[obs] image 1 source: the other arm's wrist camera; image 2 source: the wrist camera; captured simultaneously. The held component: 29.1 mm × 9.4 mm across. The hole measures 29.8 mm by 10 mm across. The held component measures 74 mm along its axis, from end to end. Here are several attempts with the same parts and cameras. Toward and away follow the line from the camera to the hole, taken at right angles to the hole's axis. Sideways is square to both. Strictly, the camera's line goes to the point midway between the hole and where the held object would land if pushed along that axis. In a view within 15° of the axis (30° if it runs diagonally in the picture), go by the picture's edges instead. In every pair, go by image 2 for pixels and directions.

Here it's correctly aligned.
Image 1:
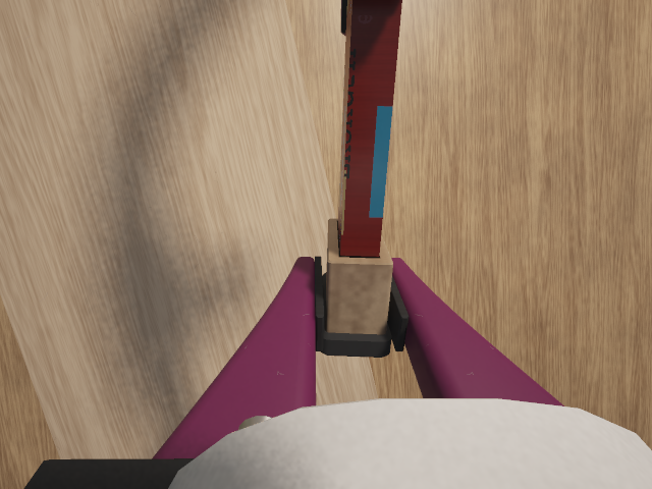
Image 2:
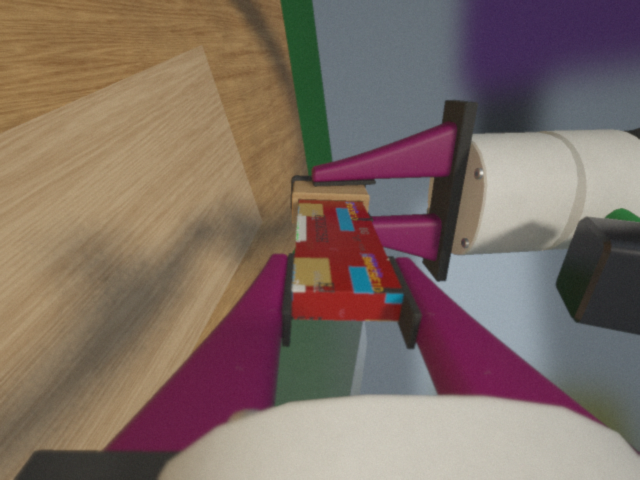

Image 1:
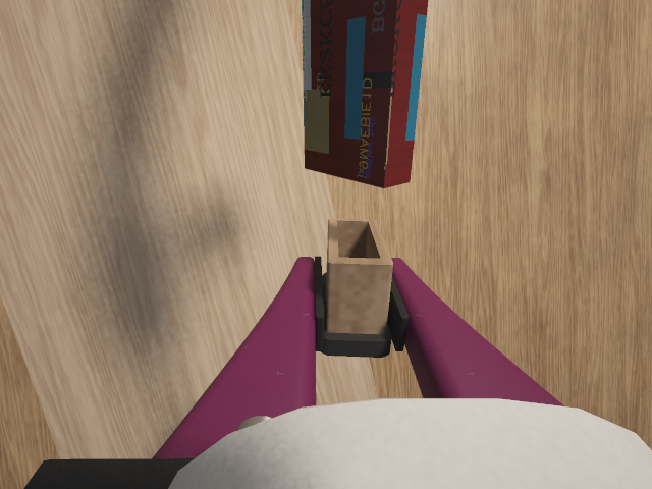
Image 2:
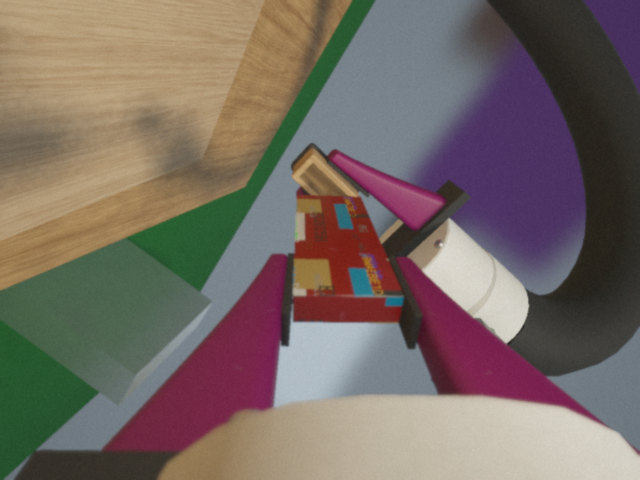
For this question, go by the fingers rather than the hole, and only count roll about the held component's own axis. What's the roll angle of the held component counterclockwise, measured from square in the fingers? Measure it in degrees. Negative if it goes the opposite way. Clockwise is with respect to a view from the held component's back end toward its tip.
0.0
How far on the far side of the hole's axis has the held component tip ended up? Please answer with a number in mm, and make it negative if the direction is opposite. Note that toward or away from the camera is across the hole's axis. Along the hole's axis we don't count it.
+2
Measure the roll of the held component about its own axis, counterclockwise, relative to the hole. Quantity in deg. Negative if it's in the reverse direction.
+41.2
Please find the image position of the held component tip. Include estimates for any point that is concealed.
(328, 205)
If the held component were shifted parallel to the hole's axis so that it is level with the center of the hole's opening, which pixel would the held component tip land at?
(326, 193)

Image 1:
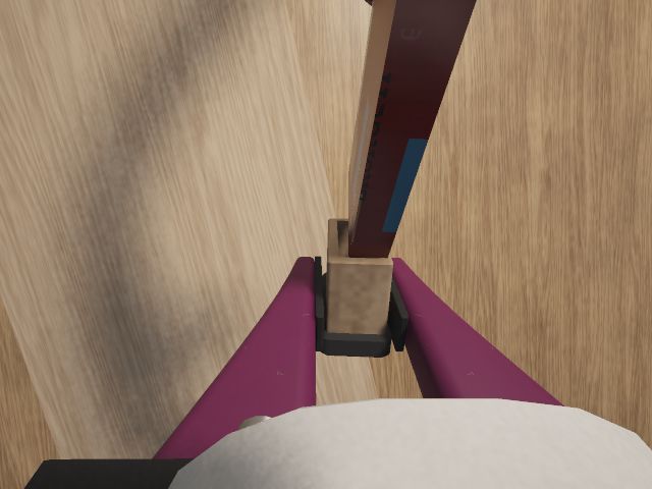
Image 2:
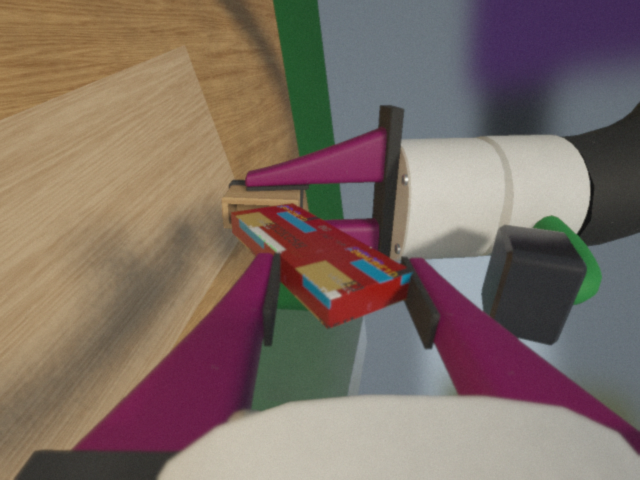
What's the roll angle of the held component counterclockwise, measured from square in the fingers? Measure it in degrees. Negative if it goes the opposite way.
+0.7
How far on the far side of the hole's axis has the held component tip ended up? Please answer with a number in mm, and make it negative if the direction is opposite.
-3
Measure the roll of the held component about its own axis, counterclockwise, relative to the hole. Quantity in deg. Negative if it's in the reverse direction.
0.0
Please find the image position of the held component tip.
(263, 217)
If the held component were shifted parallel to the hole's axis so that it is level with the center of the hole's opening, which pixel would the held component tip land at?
(265, 211)

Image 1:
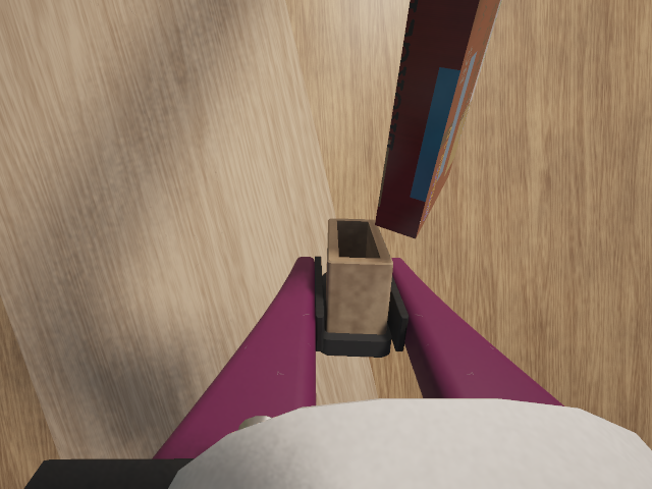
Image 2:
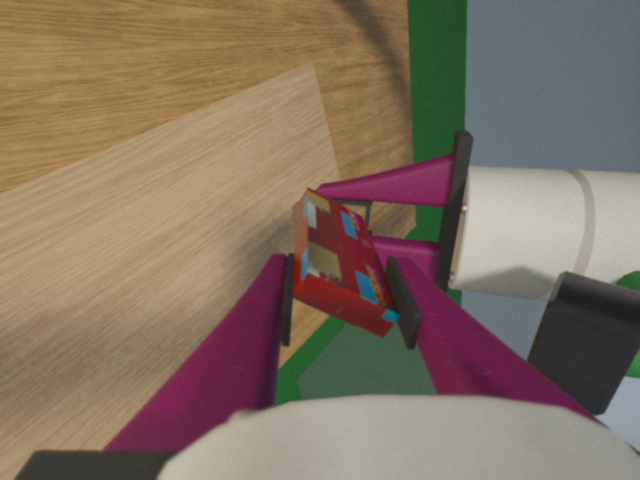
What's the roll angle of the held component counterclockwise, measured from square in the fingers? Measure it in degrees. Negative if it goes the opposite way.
-26.9
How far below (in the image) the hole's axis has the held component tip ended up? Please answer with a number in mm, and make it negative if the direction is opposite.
-13
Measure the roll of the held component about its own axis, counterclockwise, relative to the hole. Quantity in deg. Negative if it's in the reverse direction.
-26.9
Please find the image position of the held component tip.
(330, 210)
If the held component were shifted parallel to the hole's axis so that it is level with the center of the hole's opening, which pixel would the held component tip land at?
(338, 201)
